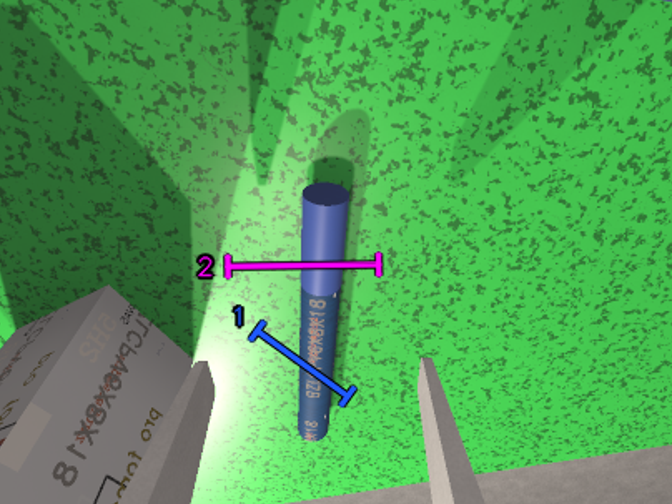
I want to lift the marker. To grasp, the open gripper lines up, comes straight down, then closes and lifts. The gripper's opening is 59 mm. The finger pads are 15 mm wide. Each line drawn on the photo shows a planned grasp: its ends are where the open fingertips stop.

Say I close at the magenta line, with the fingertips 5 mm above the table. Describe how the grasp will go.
It's held firmly, and lifts cleanly.
